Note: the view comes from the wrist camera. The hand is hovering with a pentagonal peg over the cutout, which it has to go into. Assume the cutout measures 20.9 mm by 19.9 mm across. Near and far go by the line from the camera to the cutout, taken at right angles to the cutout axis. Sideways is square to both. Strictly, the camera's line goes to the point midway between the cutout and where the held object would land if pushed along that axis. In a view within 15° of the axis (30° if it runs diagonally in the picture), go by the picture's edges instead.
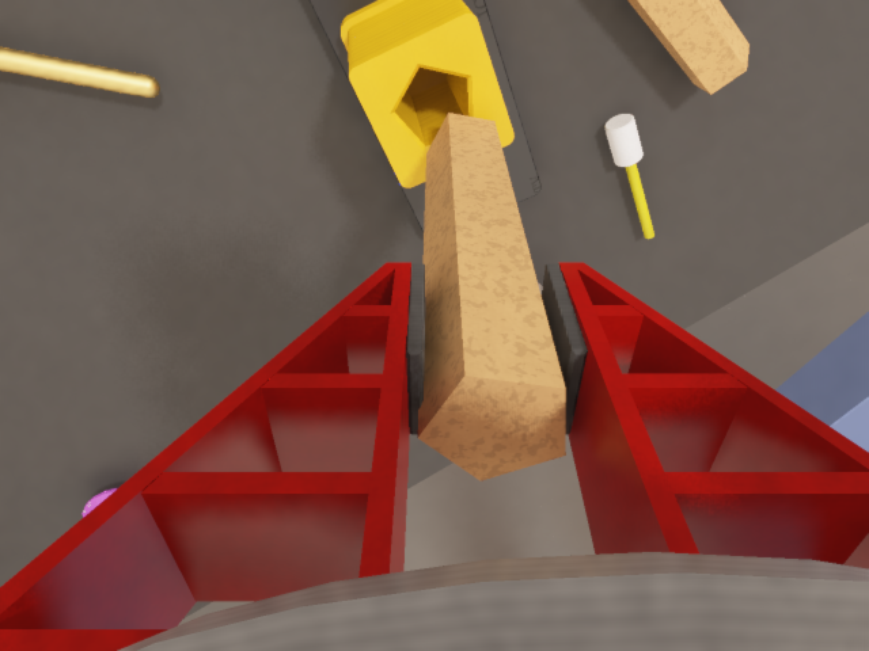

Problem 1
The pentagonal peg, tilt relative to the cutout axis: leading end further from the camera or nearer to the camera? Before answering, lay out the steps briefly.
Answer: Leading end at (465, 148)
50 mm back along its center line: (475, 235)
If it were straight, that would be at (505, 242)
The difference has a component of 17.1 px nearer to the camera
At about 4.05 px/mm, that's 17.1 / 4.05 = 4.2 mm
Its tail end leans asin(4.2 / 50) = 5° that way, so its leading end points further from the camera
So: Further
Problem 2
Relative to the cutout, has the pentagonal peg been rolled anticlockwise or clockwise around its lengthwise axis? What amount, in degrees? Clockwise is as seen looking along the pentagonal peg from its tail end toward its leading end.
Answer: 4 degrees anticlockwise
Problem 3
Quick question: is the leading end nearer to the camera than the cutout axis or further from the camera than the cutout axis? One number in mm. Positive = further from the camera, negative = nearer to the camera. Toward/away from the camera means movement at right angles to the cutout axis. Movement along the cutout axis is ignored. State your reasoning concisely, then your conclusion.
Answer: Leading end at (465, 148), cutout at (435, 108)
Gap along the axis ≈ 1.4 mm
Pushed straight in, it lands at (464, 146)
Its miss has a component of 46.4 px further from the camera
Scale that way ≈ 3.57 px/mm
Offset = 46.4 / 3.57 = 13.0 mm
So: 13.0
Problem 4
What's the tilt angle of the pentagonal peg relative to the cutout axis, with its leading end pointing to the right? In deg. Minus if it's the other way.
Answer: 6
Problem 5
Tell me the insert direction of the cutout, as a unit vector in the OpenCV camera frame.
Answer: [-0.13, -0.63, 0.77]
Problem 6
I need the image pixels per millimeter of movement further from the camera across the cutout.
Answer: 3.8
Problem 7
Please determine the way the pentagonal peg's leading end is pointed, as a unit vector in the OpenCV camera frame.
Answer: [0.00, -0.61, 0.80]
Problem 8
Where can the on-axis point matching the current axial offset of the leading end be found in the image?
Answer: (436, 110)
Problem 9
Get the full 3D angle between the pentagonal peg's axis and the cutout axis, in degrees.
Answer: 8
